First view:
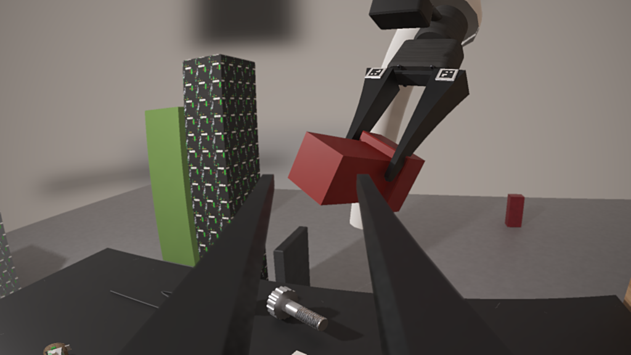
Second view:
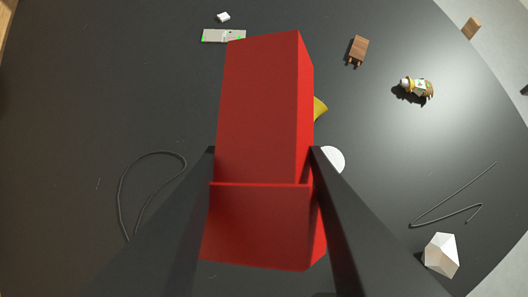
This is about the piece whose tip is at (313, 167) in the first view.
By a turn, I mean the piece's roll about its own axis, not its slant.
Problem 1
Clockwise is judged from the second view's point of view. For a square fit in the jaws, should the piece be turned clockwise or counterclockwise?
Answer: clockwise

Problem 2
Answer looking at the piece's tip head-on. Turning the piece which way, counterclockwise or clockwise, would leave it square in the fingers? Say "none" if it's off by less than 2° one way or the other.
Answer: counterclockwise

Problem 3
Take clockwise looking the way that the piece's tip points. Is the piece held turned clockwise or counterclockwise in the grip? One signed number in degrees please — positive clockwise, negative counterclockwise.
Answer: -20
